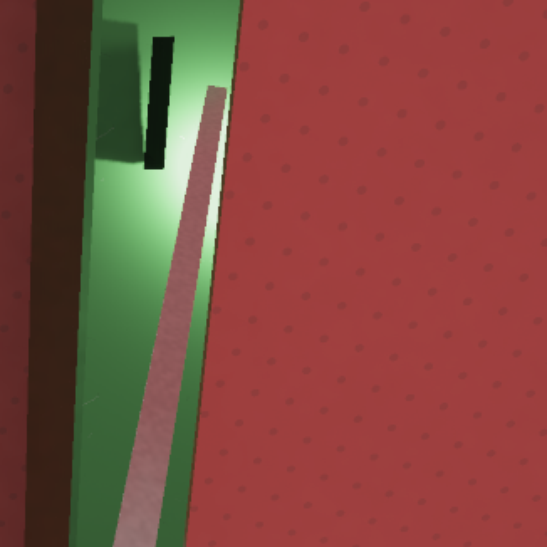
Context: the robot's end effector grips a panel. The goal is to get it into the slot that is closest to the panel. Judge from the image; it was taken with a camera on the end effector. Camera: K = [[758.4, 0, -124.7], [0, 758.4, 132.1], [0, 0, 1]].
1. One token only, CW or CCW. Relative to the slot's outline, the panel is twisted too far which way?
CW
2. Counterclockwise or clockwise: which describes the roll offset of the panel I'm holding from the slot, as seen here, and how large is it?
Clockwise, 3°.
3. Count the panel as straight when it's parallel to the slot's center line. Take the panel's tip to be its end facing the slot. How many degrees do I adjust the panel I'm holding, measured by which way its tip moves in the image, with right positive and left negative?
-25°
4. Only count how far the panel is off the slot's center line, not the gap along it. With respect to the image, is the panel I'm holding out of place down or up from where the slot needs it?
down
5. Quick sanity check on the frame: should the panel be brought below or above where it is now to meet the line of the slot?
Above
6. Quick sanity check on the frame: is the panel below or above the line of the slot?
Below
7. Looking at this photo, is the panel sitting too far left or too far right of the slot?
It's sitting too far right.
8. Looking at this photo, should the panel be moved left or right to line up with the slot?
It should be moved left.
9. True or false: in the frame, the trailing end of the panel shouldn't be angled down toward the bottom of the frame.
True
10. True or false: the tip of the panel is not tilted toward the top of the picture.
False
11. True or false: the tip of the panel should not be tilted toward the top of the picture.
True
